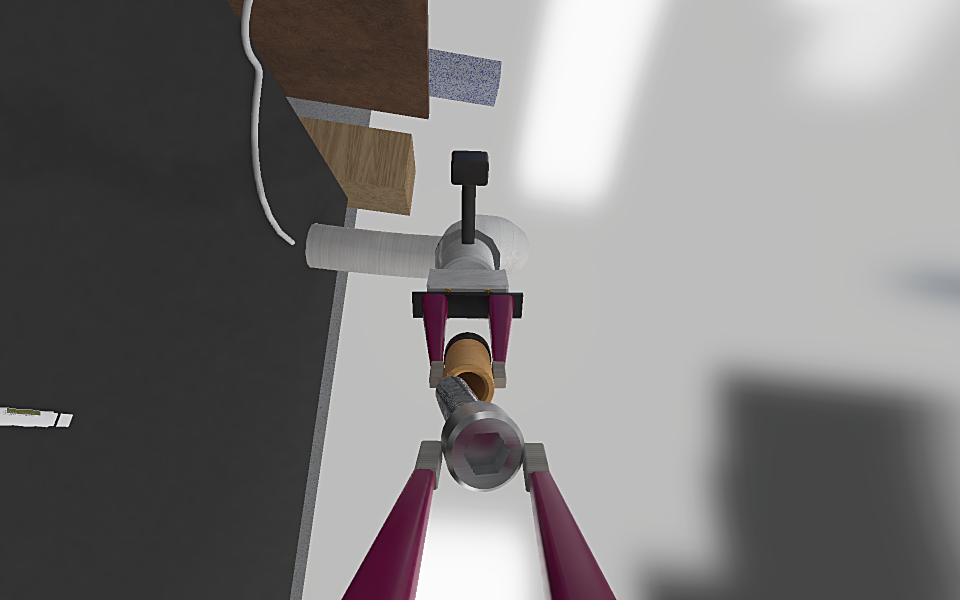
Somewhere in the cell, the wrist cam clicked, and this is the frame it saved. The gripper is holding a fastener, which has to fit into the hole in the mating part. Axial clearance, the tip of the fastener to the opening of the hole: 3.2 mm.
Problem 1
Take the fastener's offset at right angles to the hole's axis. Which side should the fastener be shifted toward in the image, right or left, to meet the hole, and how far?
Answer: Right, 9.9 mm
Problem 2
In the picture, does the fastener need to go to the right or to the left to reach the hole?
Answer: It needs to go to the right.
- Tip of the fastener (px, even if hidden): [451, 391]
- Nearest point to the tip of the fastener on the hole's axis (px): [468, 391]
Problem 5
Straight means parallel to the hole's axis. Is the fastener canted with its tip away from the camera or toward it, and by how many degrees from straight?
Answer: Tip away from the camera, 8.6°
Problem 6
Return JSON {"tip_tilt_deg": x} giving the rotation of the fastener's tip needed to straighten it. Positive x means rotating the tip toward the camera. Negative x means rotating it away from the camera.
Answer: {"tip_tilt_deg": 8.6}
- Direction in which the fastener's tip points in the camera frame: [-0.20, -0.03, 0.98]
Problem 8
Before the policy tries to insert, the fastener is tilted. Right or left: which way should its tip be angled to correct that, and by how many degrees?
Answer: Right, 9.3 degrees
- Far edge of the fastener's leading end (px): [451, 406]
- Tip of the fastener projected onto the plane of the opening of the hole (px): [451, 389]
